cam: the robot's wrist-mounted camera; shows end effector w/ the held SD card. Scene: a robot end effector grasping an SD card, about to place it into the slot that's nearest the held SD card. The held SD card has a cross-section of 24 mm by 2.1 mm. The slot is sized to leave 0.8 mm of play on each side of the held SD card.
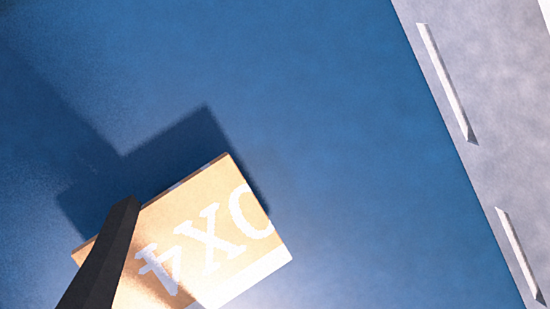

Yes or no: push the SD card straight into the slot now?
Yes. It's lined up and straight, so guide it straight in.

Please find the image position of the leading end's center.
(260, 206)

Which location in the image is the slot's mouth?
(448, 85)

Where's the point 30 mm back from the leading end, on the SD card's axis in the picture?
(119, 298)

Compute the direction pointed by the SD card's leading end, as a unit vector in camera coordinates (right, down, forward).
[0.84, -0.54, 0.05]

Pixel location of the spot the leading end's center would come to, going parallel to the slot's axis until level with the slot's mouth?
(449, 85)

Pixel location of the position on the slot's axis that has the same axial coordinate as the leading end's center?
(260, 206)

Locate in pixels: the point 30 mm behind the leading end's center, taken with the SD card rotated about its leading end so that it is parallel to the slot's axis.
(119, 297)
